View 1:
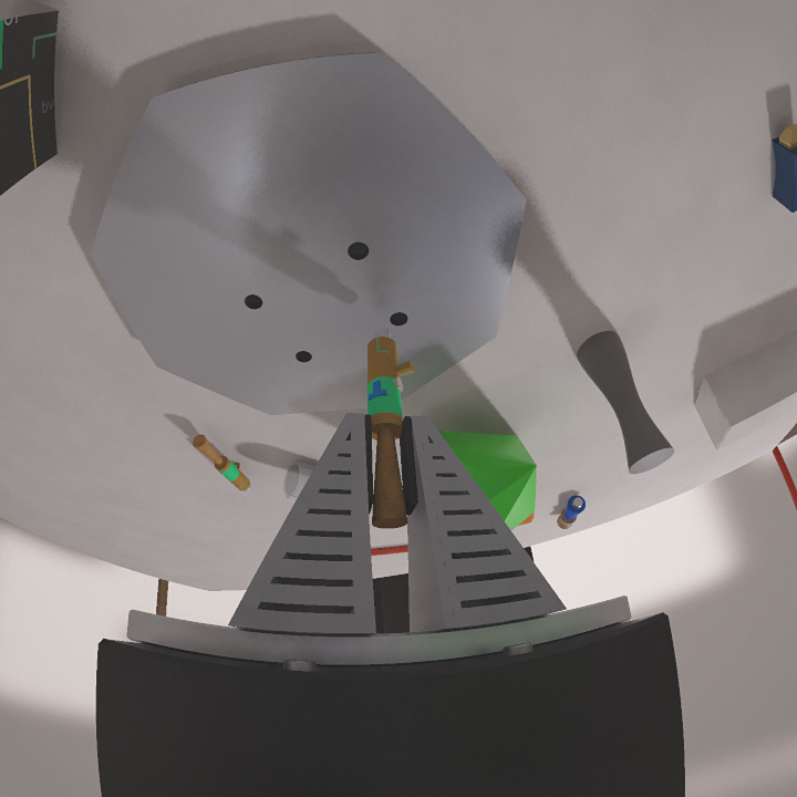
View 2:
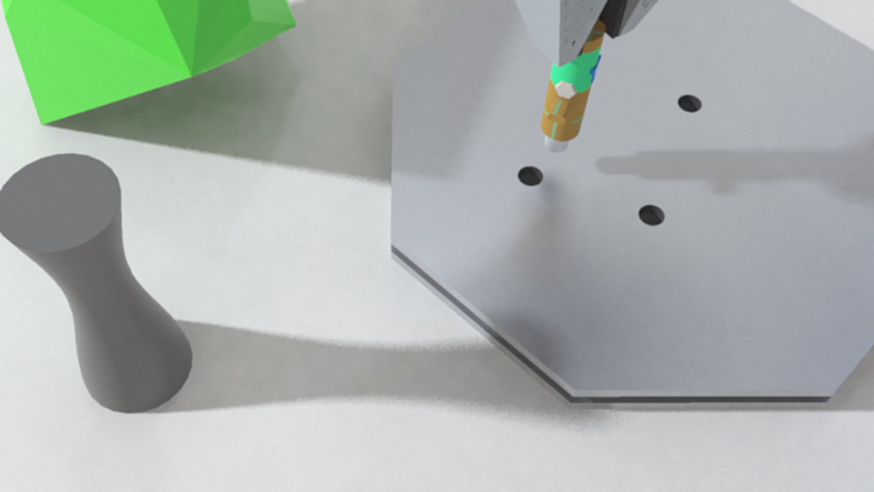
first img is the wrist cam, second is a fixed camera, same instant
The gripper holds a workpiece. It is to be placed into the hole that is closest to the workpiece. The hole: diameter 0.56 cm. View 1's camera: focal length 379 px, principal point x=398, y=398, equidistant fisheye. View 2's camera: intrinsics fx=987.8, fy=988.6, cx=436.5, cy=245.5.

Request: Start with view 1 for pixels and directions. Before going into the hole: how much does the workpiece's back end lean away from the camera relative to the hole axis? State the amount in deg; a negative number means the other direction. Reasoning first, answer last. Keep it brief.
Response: Tip at x=381, y=333
50 mm back along its center line: x=388, y=491
If it were straight, that would be at x=396, y=491
The difference has a component of 0.7 px nearer to the camera
At about 1.7 px/mm, that's 0.7 / 1.7 = 0.4 mm
Its back end leans asin(0.4 / 50) = 0° that way
So: 0
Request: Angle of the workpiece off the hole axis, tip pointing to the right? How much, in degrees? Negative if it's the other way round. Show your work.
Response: Tip at x=381, y=333
50 mm back along its center line: x=388, y=491
If it were straight, that would be at x=396, y=491
The difference has a component of 7.7 px to the left
At about 4.51 px/mm, that's 7.7 / 4.51 = 1.7 mm
Its back end leans asin(1.7 / 50) = 2° that way, so its tip points to the right
So: 2
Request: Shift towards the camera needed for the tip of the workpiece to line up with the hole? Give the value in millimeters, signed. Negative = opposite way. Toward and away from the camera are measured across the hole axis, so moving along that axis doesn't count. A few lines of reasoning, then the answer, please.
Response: View 1: tip at x=381, y=333, hole at x=398, y=319
View 2: tip at x=556, y=144, hole at x=530, y=176
Let g be the gap along the axis, d the offset away from view 1's camera, and s the offset to the right in view 1
s ≈ -5.8 mm
In view 1 it looks 3.5 mm out along the axis: 0.67 g + 0.74 d + 0.03 s = 3.5
In view 2 it looks 4.5 mm across the axis (right is positive): -0.86 d - 0.51 s = 4.5
Solving: g = 7.5 mm, d = -1.8 mm
So: -1.8
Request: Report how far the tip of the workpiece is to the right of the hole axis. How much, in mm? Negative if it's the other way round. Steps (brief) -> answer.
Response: Tip at x=381, y=333, hole at x=398, y=319
Gap along the axis ≈ 7.5 mm
Pushed straight in, it lands at x=380, y=316
Its miss has a component of 18.4 px to the left
Scale that way ≈ 3.19 px/mm
Offset = 18.4 / 3.19 = 5.8 mm
So: -5.8
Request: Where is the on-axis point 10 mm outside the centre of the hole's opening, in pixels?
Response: x=401, y=341
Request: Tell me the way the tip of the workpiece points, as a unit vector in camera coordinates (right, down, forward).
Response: [-0.06, -0.80, 0.60]
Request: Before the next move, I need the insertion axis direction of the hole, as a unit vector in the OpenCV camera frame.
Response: [-0.09, -0.80, 0.59]
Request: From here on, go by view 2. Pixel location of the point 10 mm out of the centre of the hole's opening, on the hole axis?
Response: x=535, y=147
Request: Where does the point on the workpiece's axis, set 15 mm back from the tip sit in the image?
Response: x=567, y=96
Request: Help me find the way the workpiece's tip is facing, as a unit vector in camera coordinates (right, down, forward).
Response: [-0.05, 0.58, 0.82]
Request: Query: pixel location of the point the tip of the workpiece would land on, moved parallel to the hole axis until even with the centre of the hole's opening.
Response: x=552, y=165
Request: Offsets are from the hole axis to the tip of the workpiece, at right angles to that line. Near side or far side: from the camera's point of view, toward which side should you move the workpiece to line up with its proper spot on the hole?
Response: Near side
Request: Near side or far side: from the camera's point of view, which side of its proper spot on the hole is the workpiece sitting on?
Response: Far side
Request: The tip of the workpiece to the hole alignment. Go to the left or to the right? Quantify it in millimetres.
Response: 4.4 mm left
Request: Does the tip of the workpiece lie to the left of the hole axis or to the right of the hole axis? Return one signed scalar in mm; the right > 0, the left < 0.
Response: 4.4
